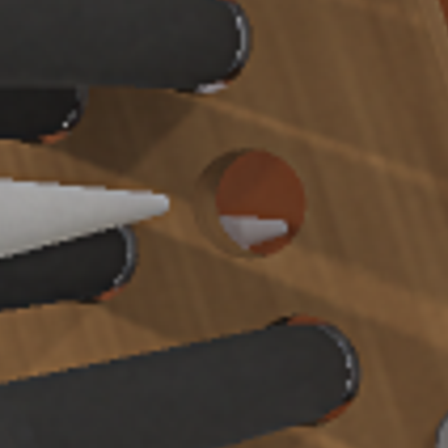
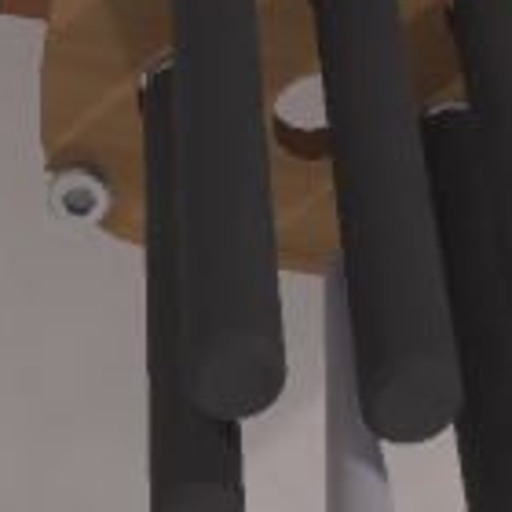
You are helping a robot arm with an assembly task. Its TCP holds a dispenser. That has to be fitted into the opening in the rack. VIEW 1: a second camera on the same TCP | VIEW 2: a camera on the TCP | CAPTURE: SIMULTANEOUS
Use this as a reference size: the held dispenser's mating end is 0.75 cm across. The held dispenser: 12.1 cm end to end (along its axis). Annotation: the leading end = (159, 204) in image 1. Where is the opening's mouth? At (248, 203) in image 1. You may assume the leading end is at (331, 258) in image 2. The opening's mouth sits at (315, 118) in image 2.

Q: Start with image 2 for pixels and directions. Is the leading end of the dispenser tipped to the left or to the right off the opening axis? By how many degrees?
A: 0°
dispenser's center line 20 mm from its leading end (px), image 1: (59, 212)
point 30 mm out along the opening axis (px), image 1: (117, 215)
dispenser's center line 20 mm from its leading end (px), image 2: (346, 385)
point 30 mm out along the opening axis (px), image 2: (334, 289)
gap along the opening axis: 23.3 mm
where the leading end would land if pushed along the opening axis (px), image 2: (317, 127)
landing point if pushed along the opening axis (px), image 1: (257, 195)
